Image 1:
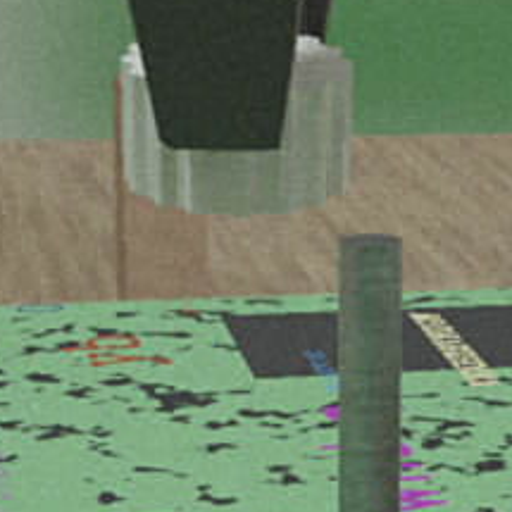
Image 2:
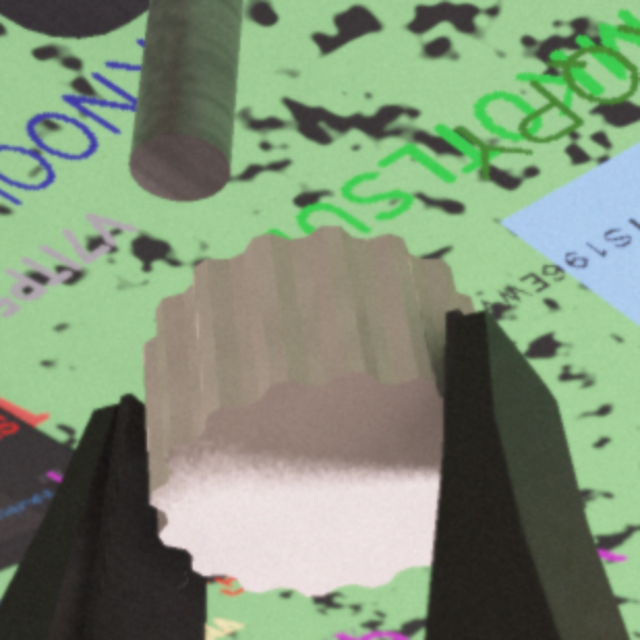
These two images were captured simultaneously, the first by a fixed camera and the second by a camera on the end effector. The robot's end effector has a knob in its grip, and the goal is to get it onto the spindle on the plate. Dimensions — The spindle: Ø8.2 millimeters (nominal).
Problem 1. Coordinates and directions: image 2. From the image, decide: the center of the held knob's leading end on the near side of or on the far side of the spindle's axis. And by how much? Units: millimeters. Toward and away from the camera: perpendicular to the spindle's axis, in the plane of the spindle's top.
far side, 12 mm

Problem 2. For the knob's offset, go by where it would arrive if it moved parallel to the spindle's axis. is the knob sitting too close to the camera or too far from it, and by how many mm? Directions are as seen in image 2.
too far from the camera, 12 mm

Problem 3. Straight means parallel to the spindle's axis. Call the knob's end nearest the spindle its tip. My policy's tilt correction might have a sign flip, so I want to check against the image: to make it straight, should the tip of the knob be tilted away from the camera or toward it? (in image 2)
The tip should be tilted toward the camera.

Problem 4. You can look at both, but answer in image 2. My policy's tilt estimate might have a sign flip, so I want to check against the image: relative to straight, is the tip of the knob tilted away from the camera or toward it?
The tip is tilted away from the camera.

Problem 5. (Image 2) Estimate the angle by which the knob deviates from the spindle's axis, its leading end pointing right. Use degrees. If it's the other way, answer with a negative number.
-7

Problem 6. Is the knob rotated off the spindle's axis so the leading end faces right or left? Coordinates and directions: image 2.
left
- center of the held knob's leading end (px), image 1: (237, 176)
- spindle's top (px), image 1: (370, 239)
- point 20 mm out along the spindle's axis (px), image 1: (371, 85)
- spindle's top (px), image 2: (179, 168)
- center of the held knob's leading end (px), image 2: (312, 347)
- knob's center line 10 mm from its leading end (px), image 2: (326, 439)
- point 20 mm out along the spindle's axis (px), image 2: (159, 373)
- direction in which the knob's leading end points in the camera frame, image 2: [-0.16, -0.70, 0.69]
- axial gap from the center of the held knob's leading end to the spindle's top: 8 mm
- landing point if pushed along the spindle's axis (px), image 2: (314, 269)
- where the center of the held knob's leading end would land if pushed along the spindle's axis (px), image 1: (238, 241)
